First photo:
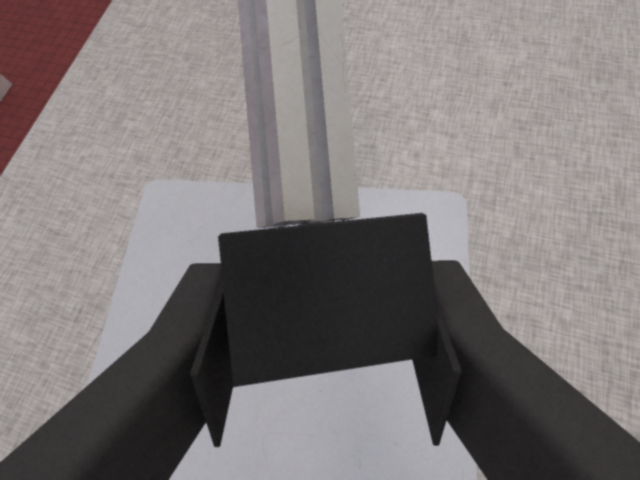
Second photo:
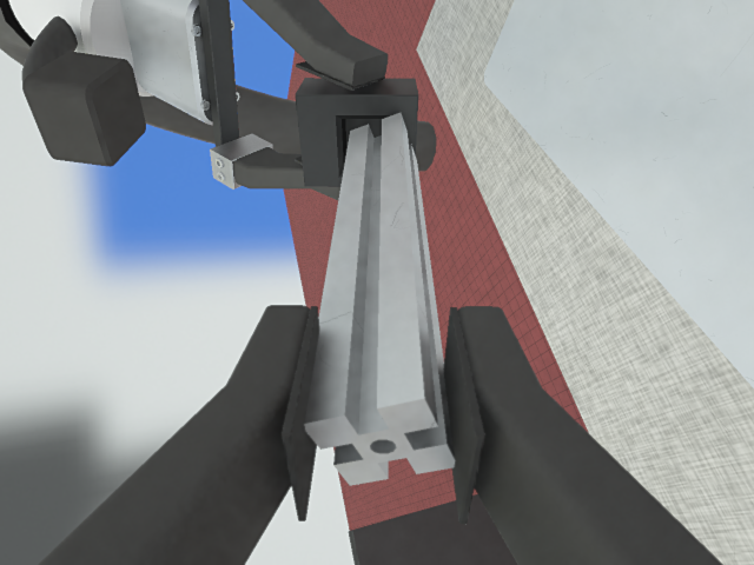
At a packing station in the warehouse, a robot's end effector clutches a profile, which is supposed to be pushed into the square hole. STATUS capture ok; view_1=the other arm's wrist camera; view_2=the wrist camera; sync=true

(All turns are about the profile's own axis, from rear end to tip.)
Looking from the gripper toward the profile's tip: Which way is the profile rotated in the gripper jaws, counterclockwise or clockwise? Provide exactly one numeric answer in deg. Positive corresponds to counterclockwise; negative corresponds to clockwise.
20
